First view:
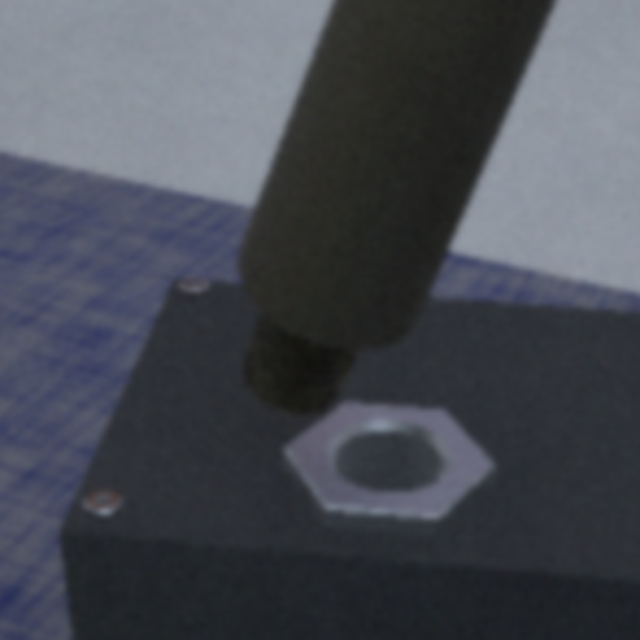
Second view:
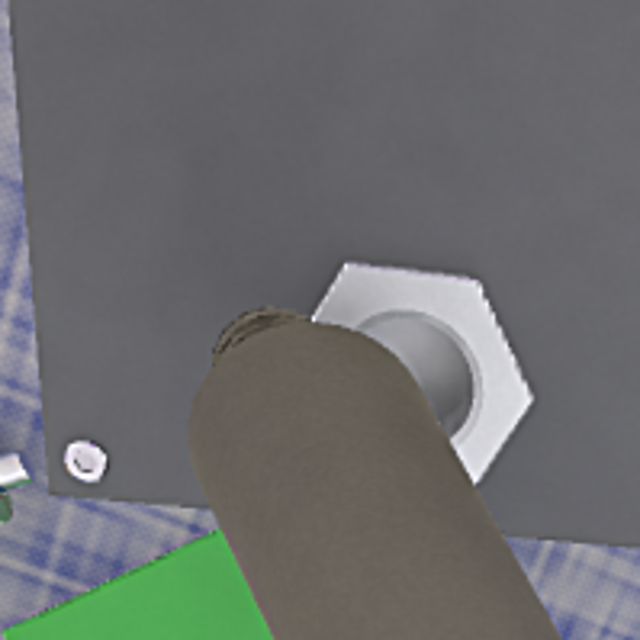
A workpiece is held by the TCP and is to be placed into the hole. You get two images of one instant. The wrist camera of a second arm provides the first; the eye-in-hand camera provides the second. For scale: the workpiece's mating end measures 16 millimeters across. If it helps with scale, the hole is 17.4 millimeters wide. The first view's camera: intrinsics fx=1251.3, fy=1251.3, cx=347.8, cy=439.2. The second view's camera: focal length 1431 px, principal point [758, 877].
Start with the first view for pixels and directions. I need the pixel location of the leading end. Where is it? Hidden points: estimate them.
[290, 380]

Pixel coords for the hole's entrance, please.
[388, 455]

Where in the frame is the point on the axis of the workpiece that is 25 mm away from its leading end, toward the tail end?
[337, 262]

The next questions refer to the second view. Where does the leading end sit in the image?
[275, 367]

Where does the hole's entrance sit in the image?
[409, 387]

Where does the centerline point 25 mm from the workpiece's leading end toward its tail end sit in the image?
[320, 453]

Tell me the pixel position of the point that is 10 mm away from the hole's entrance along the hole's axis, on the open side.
[406, 400]

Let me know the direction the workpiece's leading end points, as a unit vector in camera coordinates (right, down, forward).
[-0.43, -0.63, 0.65]

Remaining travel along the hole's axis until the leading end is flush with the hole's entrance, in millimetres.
11.0 mm

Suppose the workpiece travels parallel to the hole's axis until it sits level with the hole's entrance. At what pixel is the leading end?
[285, 355]

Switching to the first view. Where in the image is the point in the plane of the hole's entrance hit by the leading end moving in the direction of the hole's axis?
[289, 438]

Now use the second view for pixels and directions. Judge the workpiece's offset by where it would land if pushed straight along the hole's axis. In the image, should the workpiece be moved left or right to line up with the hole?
Right

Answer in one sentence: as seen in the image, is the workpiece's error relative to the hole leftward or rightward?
Its error is leftward.

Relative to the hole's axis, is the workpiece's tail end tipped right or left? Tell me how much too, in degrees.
15.2° right

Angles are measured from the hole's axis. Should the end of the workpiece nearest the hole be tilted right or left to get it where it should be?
right

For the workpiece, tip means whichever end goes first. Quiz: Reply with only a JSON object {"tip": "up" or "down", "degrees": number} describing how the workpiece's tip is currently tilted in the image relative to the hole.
{"tip": "up", "degrees": 14.2}

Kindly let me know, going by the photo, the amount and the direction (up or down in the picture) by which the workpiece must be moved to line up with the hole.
Down, 4.6 mm
